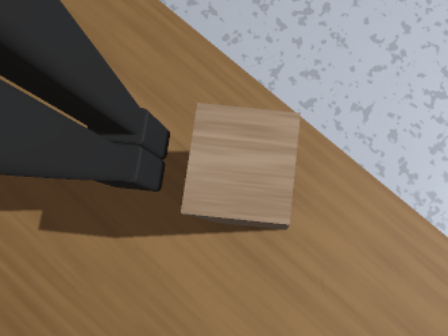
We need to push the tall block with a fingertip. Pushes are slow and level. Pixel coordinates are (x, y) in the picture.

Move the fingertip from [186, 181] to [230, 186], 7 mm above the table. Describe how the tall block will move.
It slides along with almost no turn.

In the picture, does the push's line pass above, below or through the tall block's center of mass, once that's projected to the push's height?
Through it

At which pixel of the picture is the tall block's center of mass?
[251, 179]

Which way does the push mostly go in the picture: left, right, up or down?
right
